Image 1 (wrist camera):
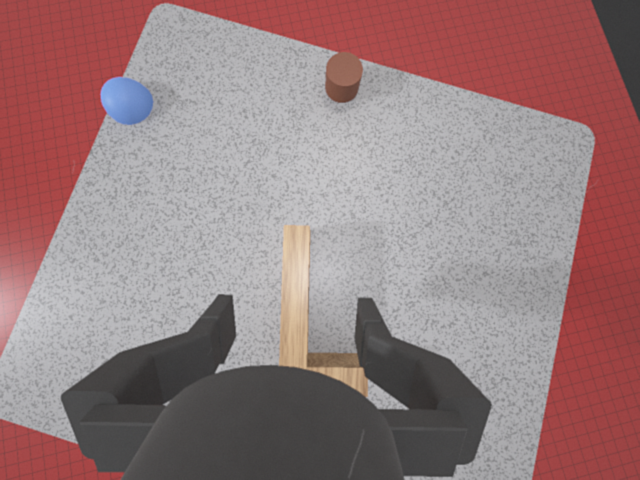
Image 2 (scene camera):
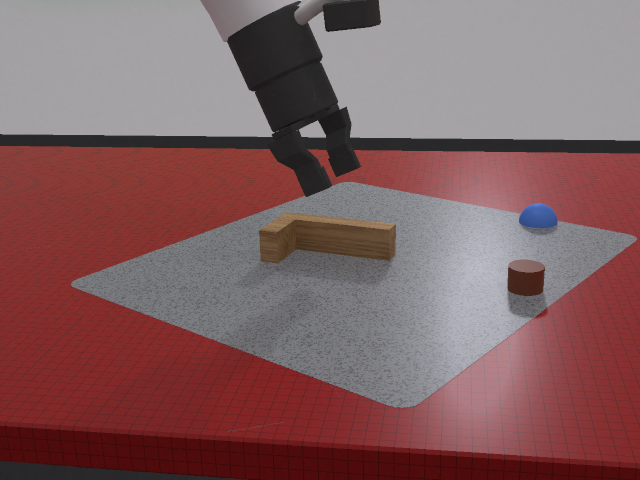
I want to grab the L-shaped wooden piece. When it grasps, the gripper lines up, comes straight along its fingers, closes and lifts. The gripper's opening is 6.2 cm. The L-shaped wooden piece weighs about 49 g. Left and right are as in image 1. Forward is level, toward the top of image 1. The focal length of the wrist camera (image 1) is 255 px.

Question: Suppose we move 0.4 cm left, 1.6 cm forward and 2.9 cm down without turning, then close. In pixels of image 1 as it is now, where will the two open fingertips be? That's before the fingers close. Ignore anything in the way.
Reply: [244, 282] and [342, 284]

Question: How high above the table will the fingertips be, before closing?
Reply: 4.0 cm

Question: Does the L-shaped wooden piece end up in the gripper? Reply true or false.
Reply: false

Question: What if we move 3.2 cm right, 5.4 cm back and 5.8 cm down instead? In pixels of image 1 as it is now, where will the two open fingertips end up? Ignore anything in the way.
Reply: [302, 378] and [389, 379]

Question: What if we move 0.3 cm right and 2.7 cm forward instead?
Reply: [242, 263] and [360, 266]

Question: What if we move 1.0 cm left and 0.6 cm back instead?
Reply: [215, 327] and [337, 330]

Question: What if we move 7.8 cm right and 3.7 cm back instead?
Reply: [389, 391] and [511, 393]

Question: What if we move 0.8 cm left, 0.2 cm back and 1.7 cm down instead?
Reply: [230, 313] and [337, 316]

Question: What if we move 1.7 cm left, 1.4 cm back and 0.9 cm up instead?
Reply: [191, 349] and [323, 352]
